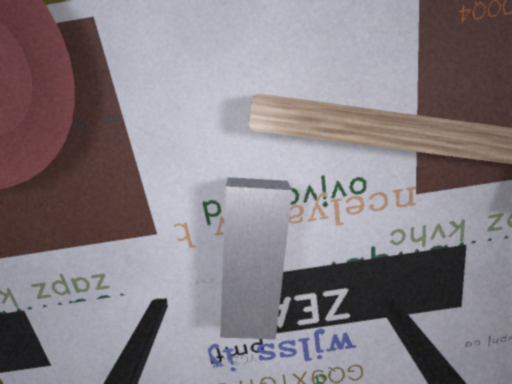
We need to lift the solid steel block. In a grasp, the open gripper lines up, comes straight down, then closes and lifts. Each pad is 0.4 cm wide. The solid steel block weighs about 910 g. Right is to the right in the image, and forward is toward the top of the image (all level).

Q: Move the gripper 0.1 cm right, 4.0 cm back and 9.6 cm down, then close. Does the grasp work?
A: Yes

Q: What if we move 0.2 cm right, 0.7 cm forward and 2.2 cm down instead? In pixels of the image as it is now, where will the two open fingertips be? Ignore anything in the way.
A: [183, 256] and [364, 255]

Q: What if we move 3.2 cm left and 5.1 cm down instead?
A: [133, 240] and [282, 240]
